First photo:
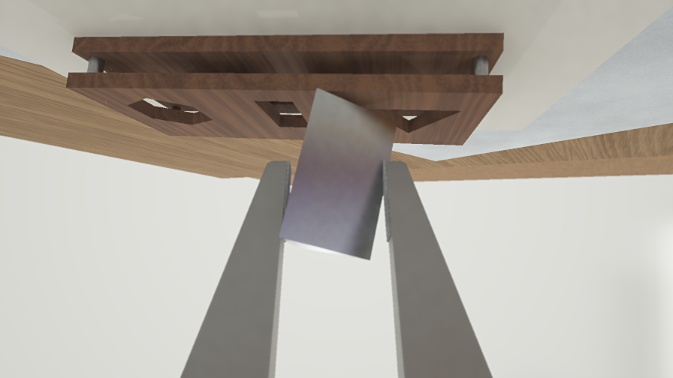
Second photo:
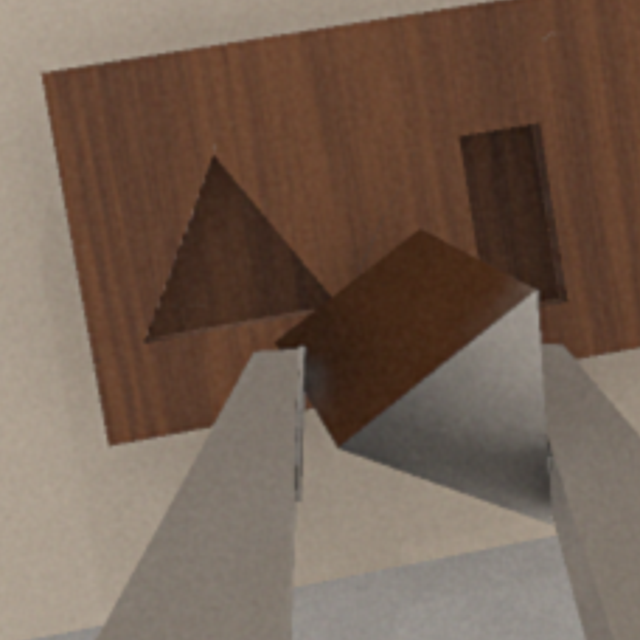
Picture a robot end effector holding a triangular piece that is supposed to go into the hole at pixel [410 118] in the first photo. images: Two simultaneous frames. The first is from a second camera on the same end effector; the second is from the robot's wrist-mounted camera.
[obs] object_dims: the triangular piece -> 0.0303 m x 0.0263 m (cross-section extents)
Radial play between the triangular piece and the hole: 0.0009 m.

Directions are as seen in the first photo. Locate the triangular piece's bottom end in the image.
(347, 114)
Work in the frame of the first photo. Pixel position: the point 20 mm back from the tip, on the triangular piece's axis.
(334, 168)
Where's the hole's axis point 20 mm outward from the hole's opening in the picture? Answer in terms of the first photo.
(407, 171)
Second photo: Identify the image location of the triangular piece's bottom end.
(377, 325)
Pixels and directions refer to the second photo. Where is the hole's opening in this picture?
(233, 269)
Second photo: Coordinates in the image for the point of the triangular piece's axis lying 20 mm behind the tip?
(412, 359)
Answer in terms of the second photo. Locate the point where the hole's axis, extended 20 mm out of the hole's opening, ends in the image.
(229, 282)
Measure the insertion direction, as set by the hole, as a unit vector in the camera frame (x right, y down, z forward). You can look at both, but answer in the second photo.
[-0.08, -0.04, 1.00]
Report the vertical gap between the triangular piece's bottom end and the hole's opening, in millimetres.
3.1
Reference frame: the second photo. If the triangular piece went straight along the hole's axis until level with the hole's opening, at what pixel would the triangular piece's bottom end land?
(375, 322)
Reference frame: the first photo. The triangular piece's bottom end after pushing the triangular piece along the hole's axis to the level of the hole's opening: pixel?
(347, 105)
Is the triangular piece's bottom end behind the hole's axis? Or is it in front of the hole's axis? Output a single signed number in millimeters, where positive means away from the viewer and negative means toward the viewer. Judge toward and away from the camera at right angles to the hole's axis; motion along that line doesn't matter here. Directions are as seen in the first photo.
-12.0
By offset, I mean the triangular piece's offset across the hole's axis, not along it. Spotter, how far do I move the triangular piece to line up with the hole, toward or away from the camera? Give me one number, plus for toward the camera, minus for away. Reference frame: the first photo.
-12.0 mm
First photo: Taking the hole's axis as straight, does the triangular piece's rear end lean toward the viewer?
yes
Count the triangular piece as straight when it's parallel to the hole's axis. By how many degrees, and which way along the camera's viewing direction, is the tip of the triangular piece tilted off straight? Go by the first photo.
7° away from the camera
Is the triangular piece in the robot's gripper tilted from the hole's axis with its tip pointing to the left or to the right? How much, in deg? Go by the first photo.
8 degrees right
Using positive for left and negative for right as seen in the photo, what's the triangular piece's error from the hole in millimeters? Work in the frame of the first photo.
+22.7 mm
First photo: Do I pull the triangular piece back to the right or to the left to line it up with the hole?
right
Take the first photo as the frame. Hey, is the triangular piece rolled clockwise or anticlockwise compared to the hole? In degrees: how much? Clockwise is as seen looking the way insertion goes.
33 degrees clockwise
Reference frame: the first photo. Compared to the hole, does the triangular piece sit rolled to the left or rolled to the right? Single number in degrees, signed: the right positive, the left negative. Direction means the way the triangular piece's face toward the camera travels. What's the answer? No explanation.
+33
